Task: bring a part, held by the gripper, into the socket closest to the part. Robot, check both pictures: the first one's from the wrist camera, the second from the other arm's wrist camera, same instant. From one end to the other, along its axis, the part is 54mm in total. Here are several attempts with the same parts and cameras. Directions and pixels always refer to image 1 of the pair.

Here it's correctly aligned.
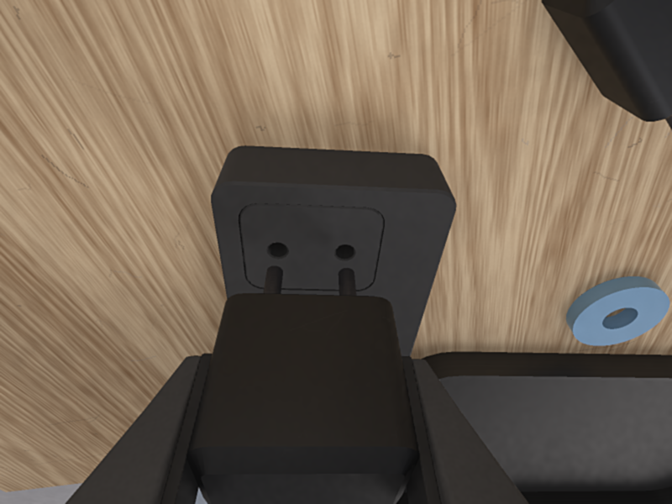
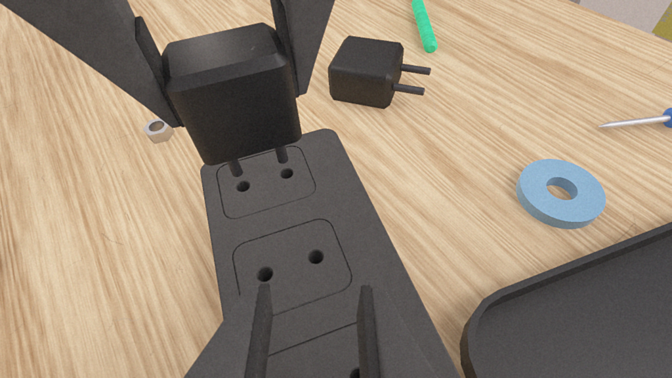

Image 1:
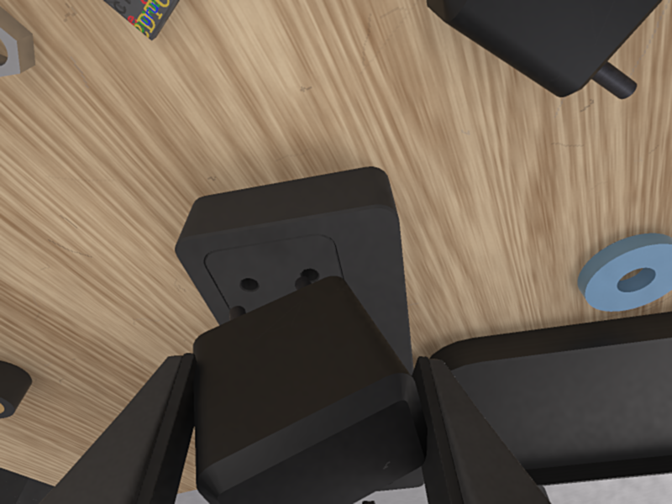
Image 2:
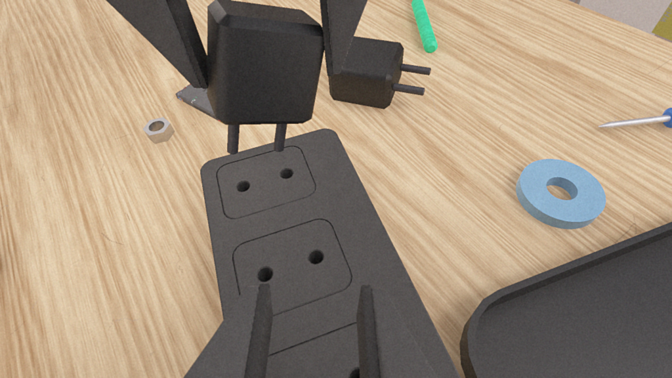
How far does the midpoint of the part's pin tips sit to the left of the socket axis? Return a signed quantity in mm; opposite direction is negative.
+2.0
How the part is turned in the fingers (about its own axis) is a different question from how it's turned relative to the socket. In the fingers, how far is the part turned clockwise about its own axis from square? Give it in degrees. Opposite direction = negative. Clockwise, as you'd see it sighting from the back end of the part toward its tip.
-20
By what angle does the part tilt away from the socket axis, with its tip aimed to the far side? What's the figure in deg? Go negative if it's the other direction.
+17
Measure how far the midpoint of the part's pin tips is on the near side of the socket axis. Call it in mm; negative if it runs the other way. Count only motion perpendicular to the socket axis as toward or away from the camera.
+5.6
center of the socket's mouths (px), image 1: x=279, y=280
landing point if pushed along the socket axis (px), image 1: x=273, y=266

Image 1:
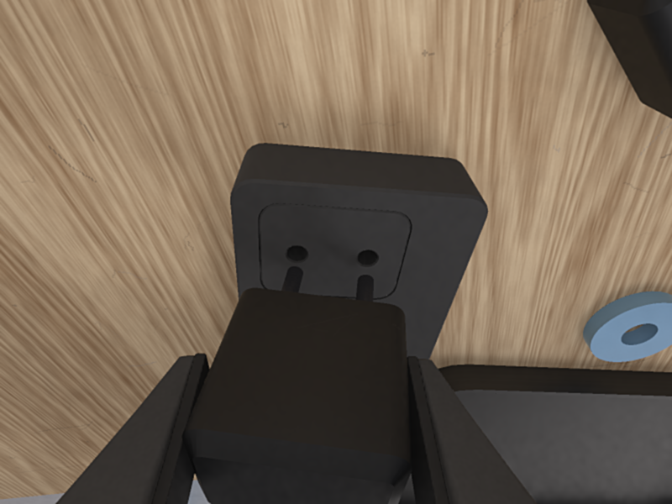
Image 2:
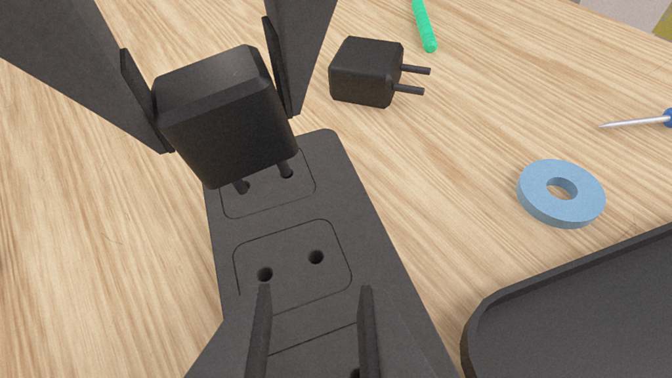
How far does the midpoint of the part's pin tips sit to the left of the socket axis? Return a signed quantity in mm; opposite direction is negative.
+0.6
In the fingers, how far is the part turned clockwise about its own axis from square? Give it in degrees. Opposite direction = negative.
0
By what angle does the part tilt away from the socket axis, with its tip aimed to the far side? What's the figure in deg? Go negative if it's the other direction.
+1
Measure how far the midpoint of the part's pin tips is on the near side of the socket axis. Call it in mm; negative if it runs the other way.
-4.0
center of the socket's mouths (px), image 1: x=332, y=256
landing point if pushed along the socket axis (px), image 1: x=330, y=267

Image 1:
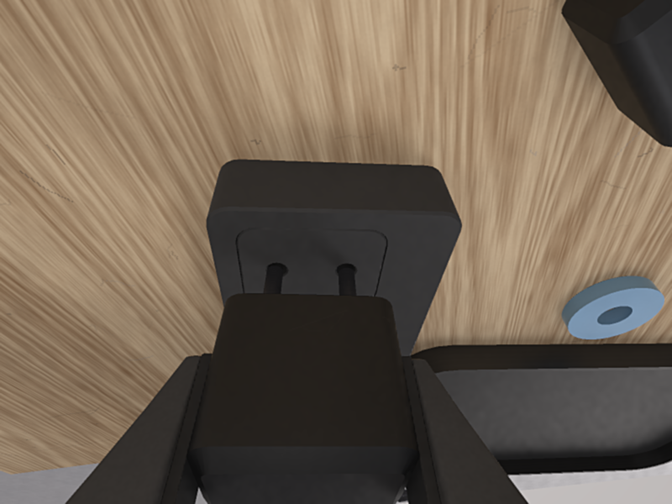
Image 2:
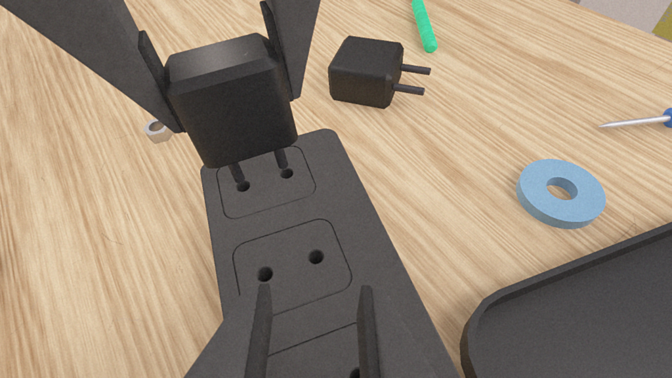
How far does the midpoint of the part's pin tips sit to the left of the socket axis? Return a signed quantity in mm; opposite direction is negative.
+0.3
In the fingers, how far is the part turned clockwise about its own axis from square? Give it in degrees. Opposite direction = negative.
0
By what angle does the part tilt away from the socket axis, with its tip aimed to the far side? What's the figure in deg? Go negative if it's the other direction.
+6
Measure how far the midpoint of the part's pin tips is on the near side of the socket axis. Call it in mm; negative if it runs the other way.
+2.1
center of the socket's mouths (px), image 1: x=311, y=270
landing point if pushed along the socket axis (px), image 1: x=310, y=265

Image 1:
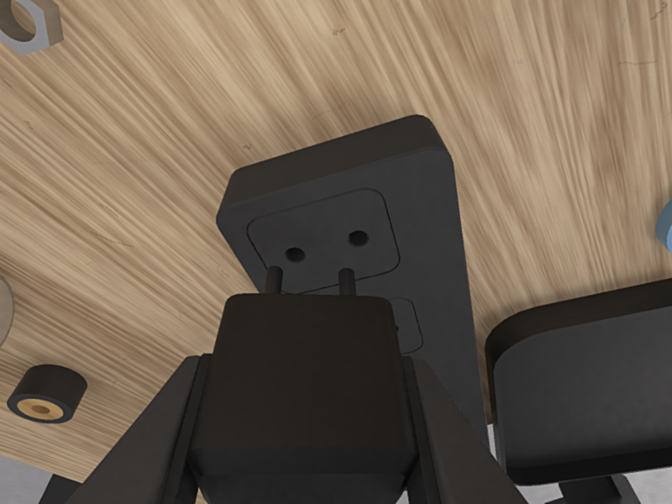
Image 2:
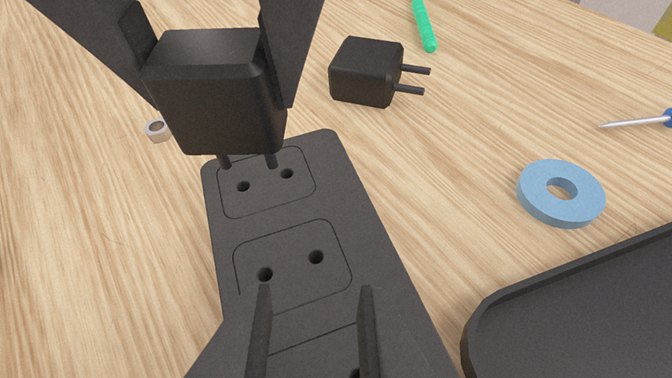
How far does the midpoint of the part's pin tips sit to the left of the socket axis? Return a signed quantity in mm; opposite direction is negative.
+4.1
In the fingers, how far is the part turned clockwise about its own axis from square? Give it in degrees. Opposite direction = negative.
0
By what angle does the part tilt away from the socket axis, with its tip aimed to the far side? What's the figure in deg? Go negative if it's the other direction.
0
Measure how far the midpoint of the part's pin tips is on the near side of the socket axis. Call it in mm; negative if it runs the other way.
-0.6
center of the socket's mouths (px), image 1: x=326, y=247
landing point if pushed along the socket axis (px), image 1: x=311, y=248
